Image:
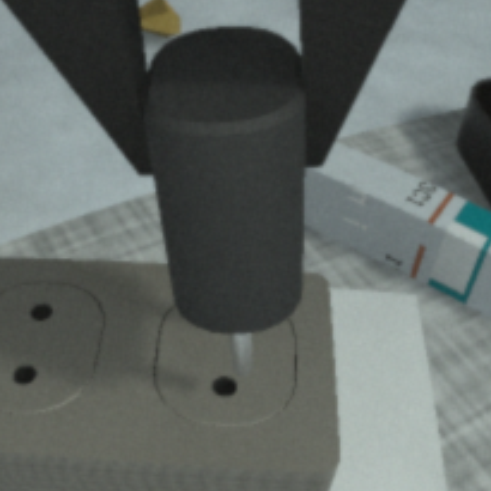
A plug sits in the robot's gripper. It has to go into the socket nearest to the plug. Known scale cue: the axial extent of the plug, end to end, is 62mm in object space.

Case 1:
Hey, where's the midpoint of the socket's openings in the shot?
[226, 352]
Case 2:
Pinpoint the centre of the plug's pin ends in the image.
[242, 334]
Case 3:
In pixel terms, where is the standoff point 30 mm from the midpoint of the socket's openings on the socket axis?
[233, 256]
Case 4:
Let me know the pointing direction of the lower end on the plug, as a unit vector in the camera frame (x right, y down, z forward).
[0.06, 0.60, 0.80]
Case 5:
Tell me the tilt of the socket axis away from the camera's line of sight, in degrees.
39
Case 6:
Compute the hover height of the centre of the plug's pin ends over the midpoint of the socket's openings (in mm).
10.8
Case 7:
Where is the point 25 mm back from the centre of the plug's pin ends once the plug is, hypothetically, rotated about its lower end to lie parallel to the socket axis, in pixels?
[250, 247]
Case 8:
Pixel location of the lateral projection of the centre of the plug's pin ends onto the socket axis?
[228, 321]
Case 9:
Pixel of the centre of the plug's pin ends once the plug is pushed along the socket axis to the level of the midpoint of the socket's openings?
[239, 365]
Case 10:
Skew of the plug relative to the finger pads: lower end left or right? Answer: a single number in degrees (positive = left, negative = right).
1
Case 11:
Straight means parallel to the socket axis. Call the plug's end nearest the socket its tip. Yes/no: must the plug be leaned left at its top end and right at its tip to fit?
no
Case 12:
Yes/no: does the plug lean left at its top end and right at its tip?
yes
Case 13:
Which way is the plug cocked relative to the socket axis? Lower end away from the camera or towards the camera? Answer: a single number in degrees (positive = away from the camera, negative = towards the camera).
0
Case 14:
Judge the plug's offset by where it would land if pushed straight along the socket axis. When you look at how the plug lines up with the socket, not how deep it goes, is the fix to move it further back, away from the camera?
Yes
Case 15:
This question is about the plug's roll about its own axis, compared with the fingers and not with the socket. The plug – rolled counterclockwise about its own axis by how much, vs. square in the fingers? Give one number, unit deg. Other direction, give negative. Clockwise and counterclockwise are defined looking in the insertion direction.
0
